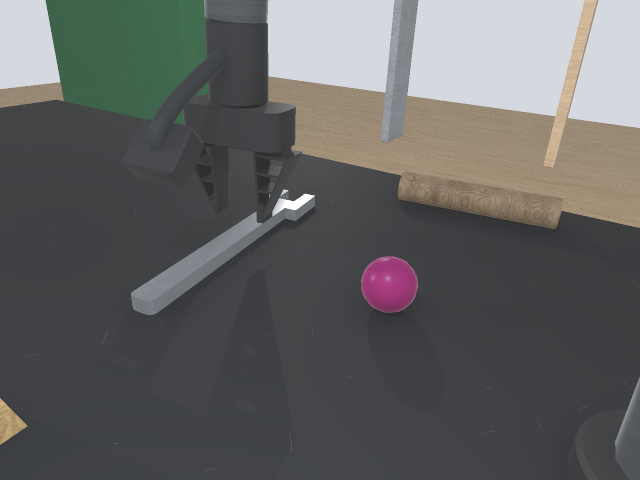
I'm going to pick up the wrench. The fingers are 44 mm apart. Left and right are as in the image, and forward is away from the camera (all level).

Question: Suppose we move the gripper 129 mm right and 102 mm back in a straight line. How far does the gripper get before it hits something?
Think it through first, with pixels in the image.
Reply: Path of the gripper's tip: (242, 214) to (380, 268)
Height above the table: 29 mm to 29 mm
After 127 mm, a finger hits the ball at (372, 265).
Answer: About 127 mm
